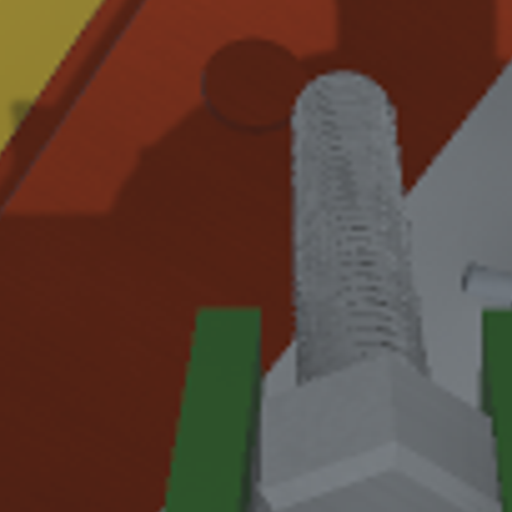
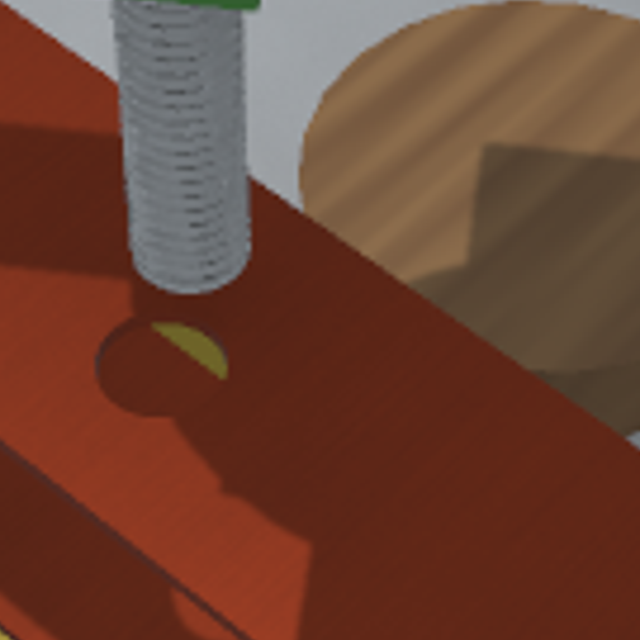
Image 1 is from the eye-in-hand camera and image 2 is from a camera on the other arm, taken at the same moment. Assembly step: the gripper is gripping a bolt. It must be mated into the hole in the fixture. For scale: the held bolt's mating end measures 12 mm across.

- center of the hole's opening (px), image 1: (254, 86)
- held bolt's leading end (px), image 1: (342, 115)
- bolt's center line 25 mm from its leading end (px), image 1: (351, 233)
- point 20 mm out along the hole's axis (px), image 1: (241, 174)
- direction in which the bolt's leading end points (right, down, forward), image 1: [-0.05, -0.33, 0.94]
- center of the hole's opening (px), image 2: (161, 363)
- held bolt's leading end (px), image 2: (190, 251)
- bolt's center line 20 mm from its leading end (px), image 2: (183, 108)
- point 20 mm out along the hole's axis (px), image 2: (150, 234)
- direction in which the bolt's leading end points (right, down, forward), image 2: [-0.04, 0.65, 0.76]
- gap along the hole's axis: 5 mm
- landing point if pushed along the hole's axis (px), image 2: (192, 280)
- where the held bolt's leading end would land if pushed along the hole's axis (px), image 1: (343, 96)

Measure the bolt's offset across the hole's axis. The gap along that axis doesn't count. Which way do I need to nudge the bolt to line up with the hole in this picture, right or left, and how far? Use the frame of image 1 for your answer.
Left, 11 mm

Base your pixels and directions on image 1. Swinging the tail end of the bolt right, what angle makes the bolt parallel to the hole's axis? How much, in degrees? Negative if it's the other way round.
-3

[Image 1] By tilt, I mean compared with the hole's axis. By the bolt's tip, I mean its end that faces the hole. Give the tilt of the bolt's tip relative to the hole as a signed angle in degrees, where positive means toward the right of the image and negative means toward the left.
-3°

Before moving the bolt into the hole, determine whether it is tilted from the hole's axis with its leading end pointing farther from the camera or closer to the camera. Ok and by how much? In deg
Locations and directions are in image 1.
1° farther

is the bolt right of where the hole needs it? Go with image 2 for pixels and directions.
yes

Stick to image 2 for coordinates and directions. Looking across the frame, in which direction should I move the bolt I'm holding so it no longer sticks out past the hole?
To the left.
